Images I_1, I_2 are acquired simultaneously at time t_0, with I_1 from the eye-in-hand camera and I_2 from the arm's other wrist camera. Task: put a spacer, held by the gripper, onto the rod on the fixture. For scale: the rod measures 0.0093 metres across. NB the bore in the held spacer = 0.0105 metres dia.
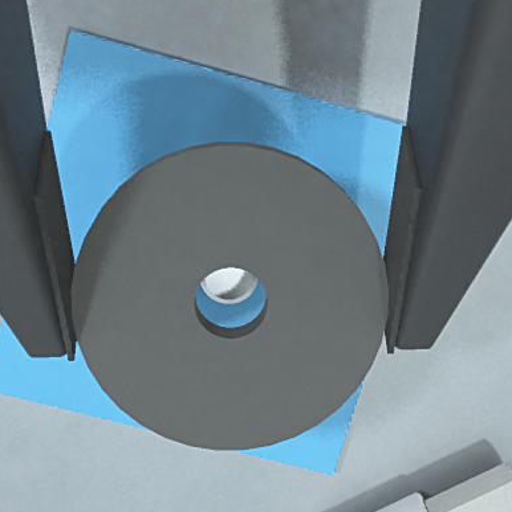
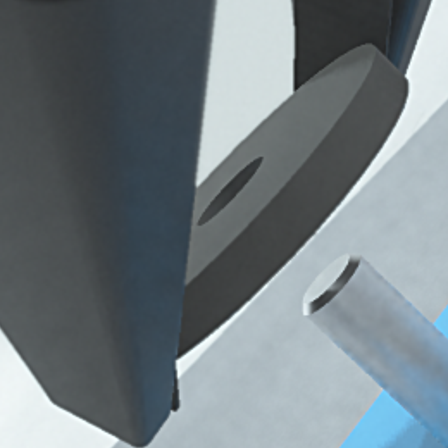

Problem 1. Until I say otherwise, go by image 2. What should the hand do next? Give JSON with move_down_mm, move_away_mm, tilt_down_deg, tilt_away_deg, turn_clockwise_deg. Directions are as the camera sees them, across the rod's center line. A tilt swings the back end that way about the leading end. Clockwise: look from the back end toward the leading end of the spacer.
{"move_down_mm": -0.2, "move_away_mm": 0.1, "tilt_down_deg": 0, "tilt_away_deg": 0, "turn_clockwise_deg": 0}
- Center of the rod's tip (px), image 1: (228, 277)
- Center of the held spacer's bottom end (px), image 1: (230, 293)
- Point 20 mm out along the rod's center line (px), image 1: (229, 313)
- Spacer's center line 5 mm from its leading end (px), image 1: (230, 302)
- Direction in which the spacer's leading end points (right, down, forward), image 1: [-0.05, -0.23, 0.97]
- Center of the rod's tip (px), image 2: (326, 278)
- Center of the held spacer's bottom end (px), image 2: (265, 223)
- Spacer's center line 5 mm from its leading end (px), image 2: (232, 193)
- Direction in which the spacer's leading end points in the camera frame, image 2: [0.71, 0.68, 0.16]
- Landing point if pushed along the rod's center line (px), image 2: (324, 280)
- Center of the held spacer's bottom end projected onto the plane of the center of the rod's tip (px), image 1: (230, 277)
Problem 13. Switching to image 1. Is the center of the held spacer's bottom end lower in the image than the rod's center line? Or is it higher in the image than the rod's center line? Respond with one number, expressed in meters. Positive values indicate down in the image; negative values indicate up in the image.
0.0001
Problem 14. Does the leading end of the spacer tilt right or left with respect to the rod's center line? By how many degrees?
Left, 0.2°
